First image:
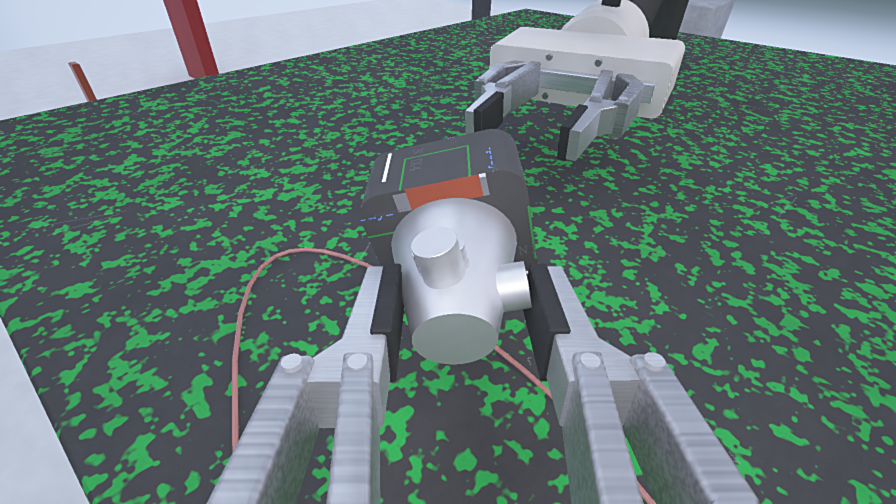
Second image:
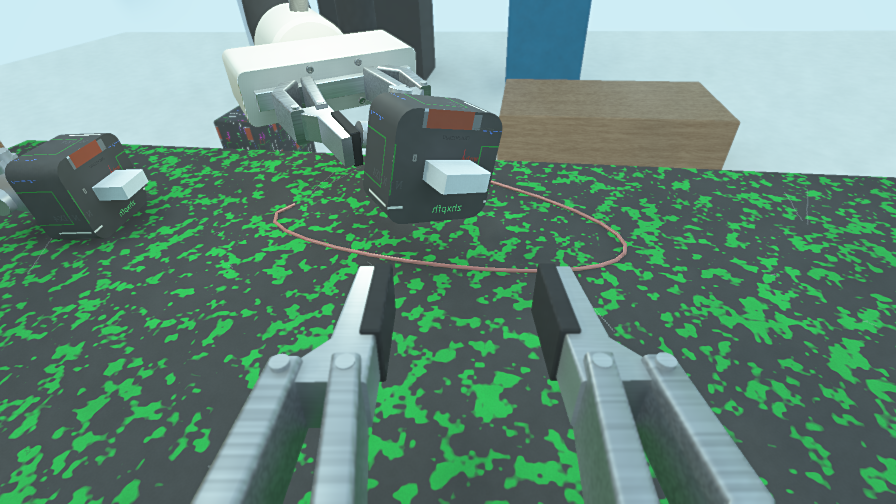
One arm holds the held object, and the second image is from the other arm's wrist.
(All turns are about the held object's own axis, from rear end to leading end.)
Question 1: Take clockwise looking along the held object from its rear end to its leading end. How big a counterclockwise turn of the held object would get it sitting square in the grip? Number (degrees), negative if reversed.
-14
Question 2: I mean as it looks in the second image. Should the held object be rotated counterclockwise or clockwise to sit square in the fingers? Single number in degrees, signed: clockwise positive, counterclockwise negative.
-14
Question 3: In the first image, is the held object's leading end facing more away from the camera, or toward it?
Away
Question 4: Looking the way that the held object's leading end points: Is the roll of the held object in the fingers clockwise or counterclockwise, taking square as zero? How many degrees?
14° counterclockwise
